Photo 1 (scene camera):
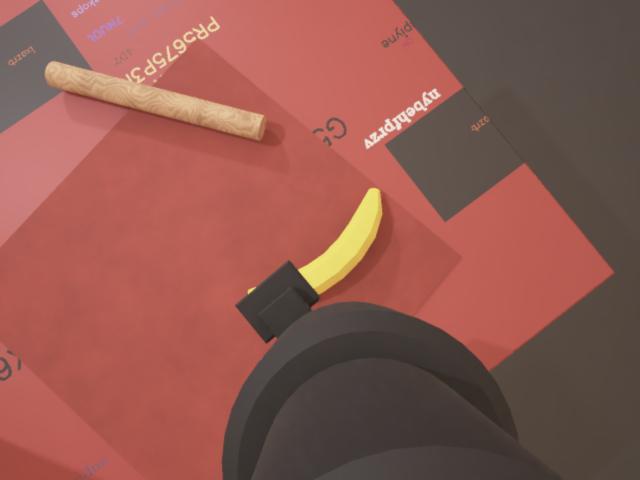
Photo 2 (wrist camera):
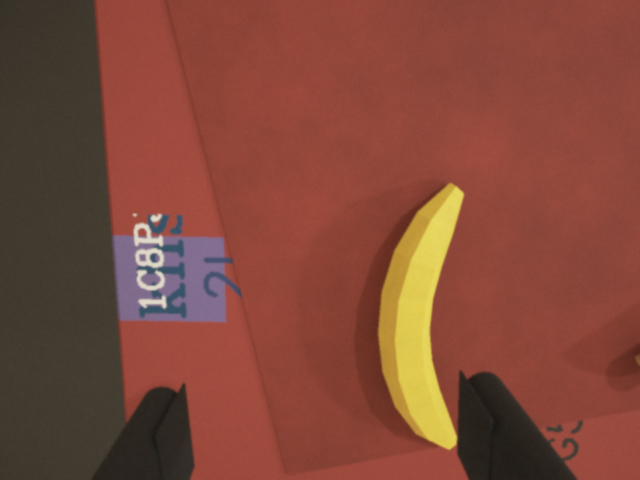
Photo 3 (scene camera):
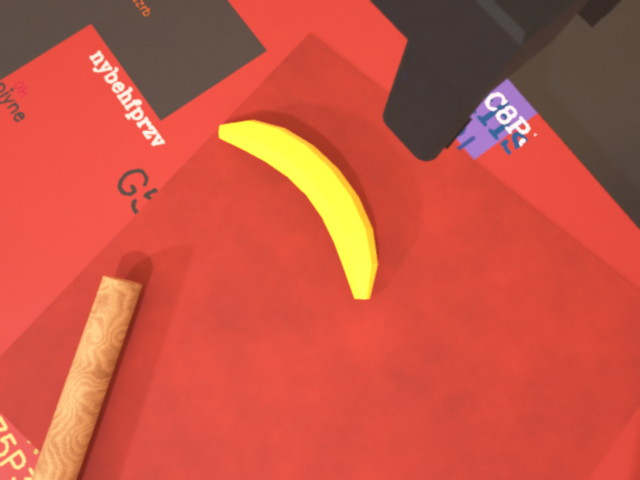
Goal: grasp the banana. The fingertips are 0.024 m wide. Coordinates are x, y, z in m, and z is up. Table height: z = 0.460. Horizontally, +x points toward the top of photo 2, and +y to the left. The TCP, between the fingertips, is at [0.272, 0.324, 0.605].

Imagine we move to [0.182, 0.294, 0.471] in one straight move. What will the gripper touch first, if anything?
The banana

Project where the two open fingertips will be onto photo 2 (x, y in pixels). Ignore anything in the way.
[310, 421] and [428, 415]

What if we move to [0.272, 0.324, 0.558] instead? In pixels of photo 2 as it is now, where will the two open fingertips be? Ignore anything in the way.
[225, 344] and [419, 335]

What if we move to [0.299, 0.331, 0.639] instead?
[92, 402] and [491, 383]

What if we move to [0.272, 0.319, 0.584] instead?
[226, 379] and [454, 368]

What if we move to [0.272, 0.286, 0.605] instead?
[341, 423] and [607, 411]

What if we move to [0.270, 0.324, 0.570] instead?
[217, 365] and [424, 356]

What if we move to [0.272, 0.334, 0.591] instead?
[168, 395] and [408, 384]
